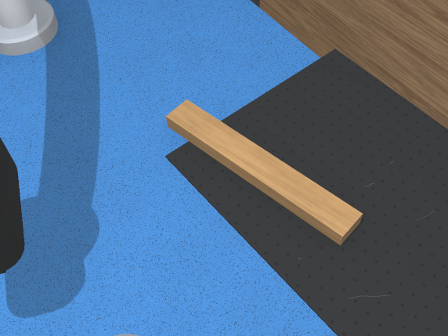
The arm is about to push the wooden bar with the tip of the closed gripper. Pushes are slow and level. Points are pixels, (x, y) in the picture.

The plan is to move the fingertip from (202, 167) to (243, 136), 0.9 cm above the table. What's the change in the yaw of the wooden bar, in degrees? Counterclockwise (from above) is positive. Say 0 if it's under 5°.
-22
